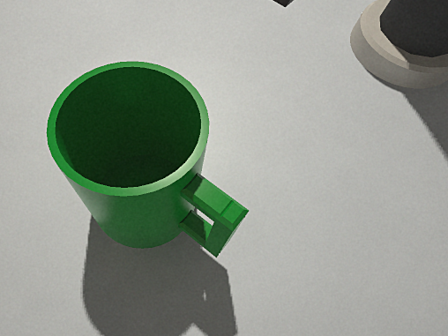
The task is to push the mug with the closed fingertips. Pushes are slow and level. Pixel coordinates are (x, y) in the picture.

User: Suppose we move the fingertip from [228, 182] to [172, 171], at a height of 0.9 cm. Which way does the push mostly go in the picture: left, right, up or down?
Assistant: left

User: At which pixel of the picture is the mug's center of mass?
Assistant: [147, 179]

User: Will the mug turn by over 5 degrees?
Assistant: Yes.
